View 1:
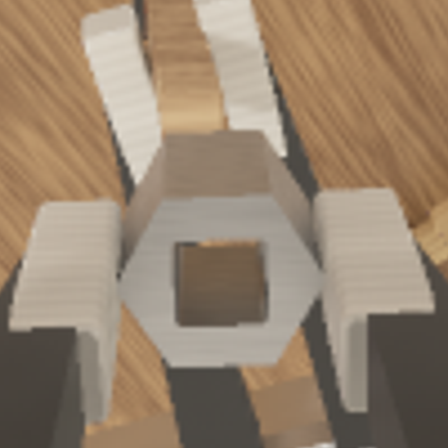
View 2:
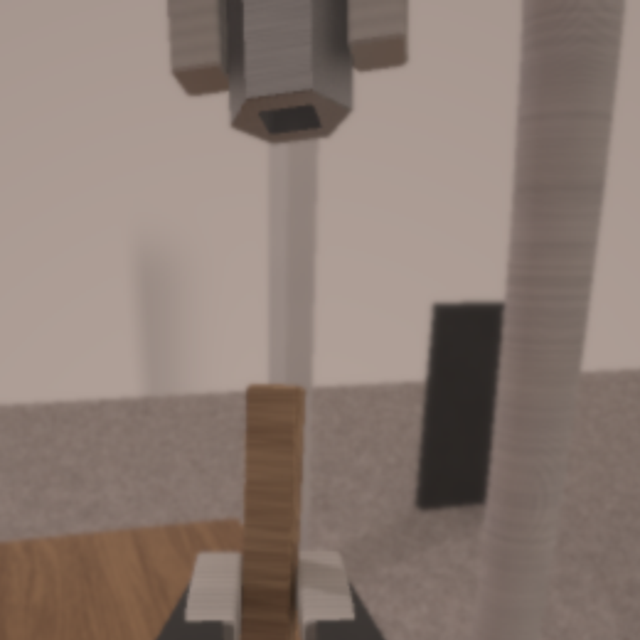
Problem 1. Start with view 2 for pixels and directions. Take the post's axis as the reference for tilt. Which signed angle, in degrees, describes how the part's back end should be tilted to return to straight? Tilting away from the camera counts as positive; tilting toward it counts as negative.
-3°

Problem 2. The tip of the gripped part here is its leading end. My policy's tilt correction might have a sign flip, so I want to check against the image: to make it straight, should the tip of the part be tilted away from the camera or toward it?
The tip should be tilted away from the camera.

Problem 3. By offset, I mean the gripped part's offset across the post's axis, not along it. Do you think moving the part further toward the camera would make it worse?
No

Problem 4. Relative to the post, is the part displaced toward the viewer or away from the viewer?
Away from the viewer

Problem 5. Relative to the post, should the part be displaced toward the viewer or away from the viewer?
Toward the viewer

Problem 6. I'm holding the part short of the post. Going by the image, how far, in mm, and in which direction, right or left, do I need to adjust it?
0.8 mm, left

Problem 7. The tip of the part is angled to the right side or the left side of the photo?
It is angled to the right side.
